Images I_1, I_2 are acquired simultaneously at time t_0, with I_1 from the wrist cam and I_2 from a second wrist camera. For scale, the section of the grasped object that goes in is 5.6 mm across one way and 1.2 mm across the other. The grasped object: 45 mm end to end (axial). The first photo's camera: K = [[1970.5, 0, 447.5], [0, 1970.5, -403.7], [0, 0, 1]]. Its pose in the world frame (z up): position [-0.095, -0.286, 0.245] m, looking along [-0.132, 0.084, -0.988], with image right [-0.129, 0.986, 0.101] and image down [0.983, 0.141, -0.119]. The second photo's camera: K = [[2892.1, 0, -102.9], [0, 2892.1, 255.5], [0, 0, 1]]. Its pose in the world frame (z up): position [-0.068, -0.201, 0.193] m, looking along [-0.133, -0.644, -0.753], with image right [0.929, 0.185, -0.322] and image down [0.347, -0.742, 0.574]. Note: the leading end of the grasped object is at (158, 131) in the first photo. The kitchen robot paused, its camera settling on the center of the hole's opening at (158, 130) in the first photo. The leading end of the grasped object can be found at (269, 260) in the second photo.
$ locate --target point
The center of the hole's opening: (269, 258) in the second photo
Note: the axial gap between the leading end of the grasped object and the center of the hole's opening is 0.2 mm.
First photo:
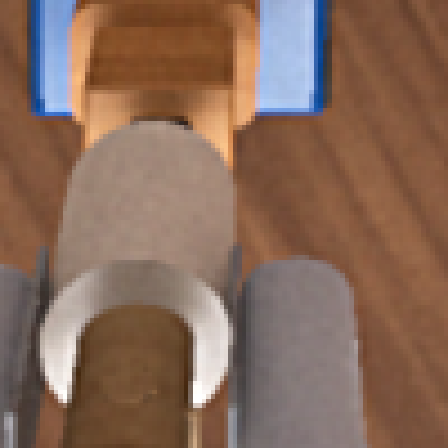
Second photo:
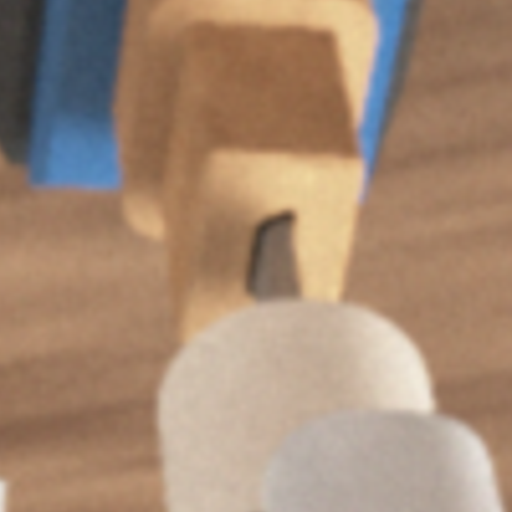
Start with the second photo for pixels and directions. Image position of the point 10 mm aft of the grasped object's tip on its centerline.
(291, 396)
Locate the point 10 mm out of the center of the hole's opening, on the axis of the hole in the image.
(290, 393)
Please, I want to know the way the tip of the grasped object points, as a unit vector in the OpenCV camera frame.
[0.00, -0.62, 0.78]
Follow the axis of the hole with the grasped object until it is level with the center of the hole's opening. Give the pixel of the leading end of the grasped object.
(269, 258)
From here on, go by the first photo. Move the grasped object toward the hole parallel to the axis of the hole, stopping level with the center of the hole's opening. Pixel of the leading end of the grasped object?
(158, 130)
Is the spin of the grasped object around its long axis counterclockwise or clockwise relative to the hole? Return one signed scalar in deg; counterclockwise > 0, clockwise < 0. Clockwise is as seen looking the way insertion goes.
0
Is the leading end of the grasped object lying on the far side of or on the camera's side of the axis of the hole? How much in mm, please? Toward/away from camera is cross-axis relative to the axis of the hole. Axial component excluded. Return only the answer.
0 mm
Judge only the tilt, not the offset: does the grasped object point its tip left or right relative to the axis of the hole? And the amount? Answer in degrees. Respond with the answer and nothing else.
0°
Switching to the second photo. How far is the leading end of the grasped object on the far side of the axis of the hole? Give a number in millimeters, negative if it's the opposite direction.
0
